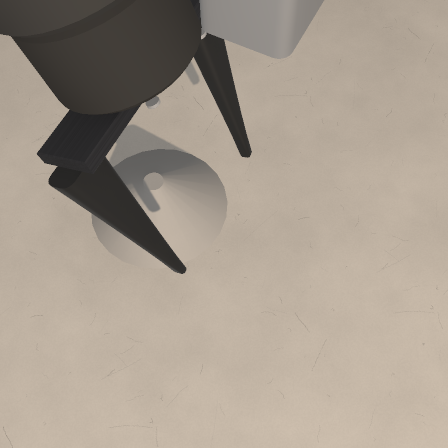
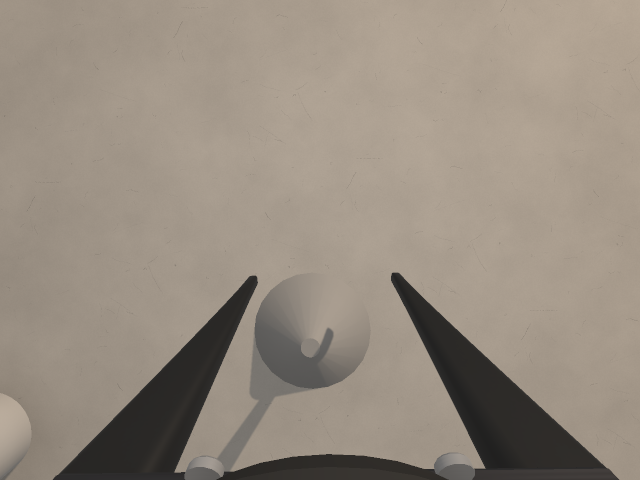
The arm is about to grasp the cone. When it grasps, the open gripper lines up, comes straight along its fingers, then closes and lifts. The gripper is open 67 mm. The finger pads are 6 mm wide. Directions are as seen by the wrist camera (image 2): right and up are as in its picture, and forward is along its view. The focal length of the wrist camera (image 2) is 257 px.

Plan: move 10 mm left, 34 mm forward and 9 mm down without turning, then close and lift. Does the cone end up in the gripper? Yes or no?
No

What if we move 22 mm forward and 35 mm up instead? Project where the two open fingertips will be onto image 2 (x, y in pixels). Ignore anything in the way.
(266, 213) and (380, 210)

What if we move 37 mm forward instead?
(271, 270) and (375, 268)

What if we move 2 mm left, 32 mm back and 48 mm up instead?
(230, 166) and (408, 161)

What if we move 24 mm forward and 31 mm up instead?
(267, 221) and (379, 218)

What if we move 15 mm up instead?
(257, 249) and (391, 246)

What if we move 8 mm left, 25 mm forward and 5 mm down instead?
(254, 281) and (366, 278)

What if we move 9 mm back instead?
(252, 282) and (396, 279)

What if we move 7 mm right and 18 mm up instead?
(272, 244) and (405, 241)
